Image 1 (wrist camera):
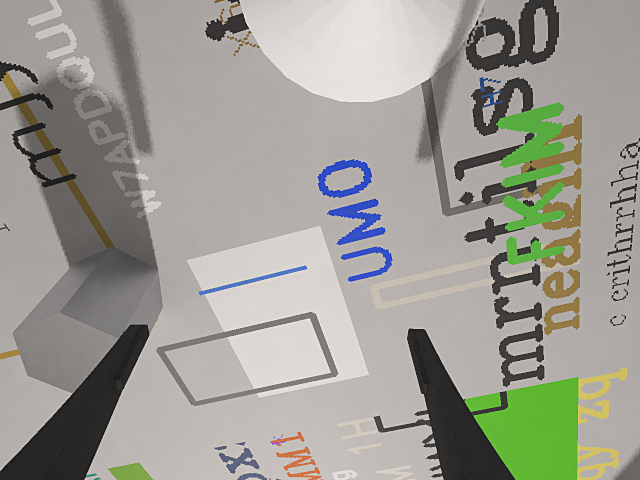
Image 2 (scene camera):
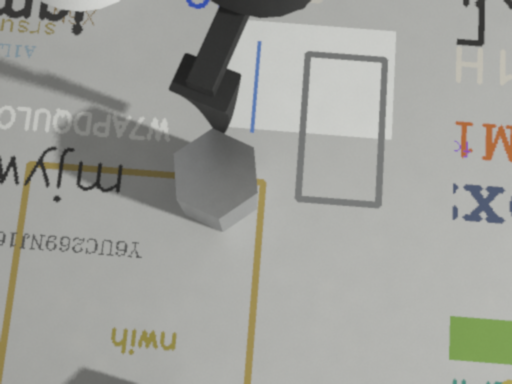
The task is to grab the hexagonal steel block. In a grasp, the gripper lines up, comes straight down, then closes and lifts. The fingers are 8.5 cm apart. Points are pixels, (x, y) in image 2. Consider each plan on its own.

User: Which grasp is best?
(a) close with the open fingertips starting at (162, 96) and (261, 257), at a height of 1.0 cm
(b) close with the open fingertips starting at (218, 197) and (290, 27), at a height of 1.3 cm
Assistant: (a)
